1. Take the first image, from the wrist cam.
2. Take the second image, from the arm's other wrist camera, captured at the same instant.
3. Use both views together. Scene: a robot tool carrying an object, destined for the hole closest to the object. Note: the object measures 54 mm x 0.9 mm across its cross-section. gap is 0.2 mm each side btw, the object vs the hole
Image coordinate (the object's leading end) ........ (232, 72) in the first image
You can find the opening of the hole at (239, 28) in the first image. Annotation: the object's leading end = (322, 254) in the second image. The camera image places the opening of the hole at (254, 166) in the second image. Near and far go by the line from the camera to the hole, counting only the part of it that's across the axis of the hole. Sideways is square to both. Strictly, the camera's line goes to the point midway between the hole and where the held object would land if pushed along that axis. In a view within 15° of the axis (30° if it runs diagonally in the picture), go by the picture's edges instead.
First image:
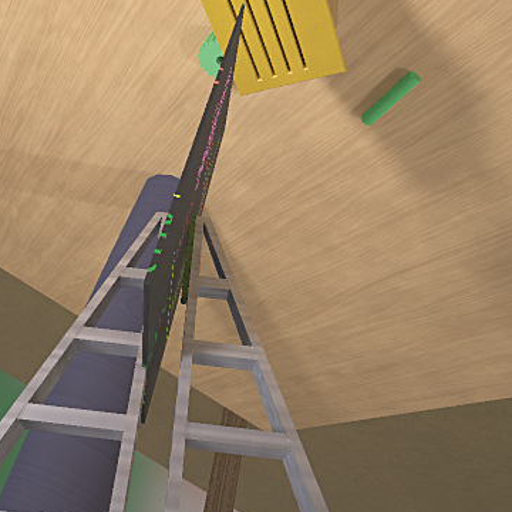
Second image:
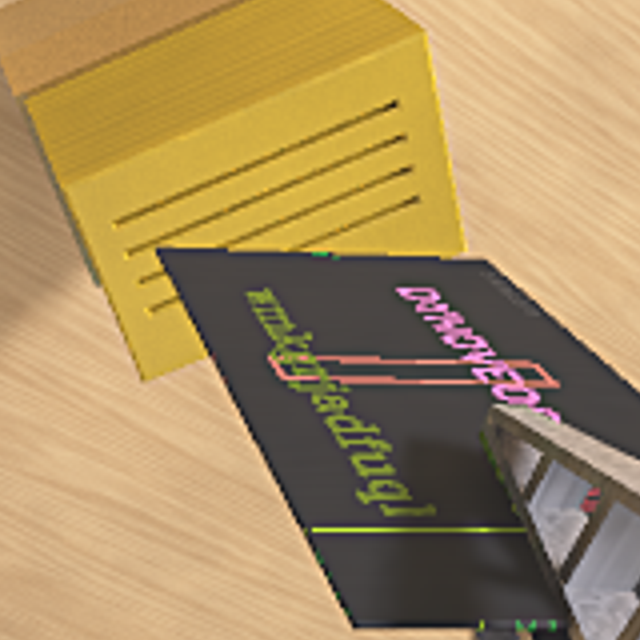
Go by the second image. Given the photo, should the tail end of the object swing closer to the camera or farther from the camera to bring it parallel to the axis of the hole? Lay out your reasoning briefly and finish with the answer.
If it were straight, the object would be seen about 37° from end-on
It's seen about 31° from end-on
Its tail end leans 37 - 31 = 6° closer to the camera, so its tip points farther from the camera
Answer: Farther

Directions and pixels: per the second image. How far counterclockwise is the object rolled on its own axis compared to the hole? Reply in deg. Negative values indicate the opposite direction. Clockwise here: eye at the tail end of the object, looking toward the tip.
-27

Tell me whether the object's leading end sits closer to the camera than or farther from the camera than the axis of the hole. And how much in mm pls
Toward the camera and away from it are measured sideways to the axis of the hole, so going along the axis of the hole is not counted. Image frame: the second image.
0.0 mm

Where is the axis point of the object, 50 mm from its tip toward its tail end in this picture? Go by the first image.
(197, 191)

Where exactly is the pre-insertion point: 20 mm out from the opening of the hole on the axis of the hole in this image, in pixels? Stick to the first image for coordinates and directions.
(236, 52)

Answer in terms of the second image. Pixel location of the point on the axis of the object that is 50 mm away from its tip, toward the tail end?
(463, 421)

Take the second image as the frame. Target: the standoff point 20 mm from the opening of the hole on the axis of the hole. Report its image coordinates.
(292, 216)

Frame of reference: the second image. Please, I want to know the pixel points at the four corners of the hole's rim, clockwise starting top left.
(119, 220), (390, 105), (392, 111), (121, 226)

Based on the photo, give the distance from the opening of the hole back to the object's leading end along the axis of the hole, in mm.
33.7 mm

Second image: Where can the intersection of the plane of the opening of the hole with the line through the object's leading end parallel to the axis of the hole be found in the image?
(254, 166)

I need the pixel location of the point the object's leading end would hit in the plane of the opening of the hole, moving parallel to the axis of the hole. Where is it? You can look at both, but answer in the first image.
(239, 27)

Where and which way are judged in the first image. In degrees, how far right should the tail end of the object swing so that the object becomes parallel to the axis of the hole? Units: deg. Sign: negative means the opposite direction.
5

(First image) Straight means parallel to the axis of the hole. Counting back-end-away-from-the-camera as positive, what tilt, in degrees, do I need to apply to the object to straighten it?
-3 degrees

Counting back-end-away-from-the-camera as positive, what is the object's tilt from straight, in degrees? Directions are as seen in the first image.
3 degrees
